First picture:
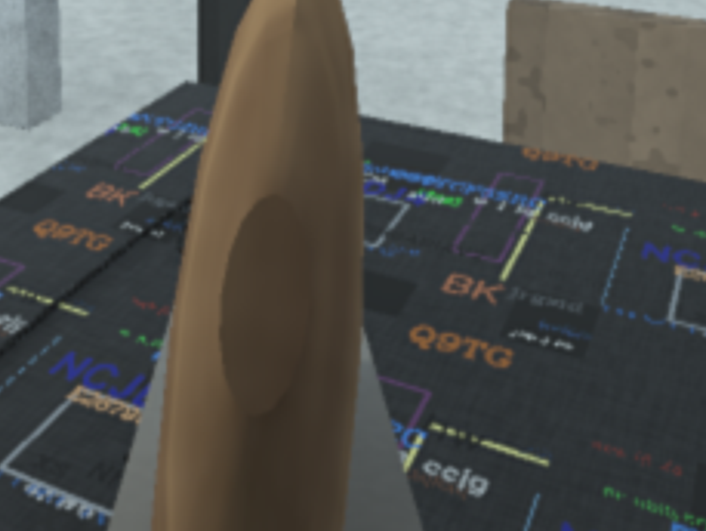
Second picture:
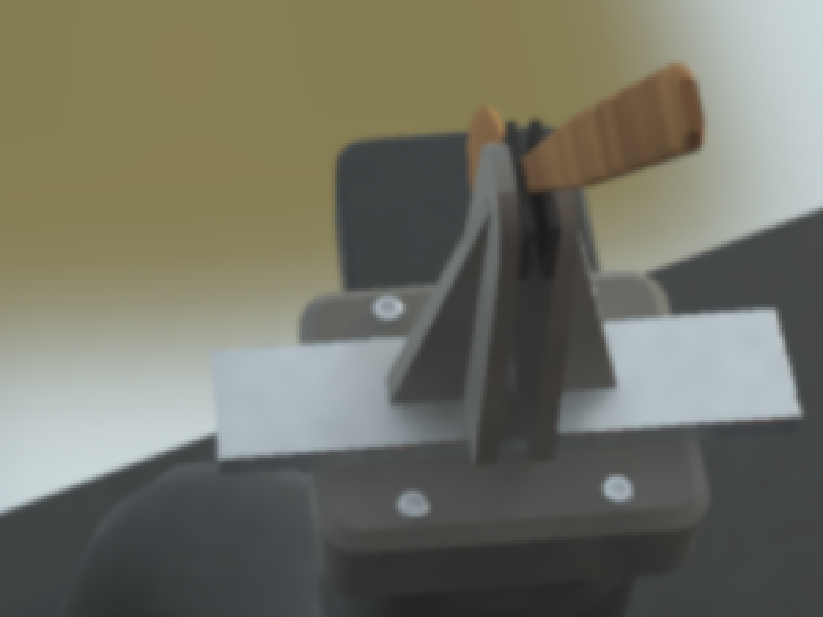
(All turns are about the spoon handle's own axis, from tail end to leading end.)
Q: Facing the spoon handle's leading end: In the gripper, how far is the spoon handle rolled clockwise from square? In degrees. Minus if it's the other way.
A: -6
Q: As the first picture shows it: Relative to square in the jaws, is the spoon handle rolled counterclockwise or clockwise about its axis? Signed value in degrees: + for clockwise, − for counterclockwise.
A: 6
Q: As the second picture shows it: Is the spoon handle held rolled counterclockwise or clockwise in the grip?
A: counterclockwise
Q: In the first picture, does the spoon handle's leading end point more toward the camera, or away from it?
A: away
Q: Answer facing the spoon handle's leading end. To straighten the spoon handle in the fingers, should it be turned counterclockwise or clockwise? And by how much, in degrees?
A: clockwise, 6°
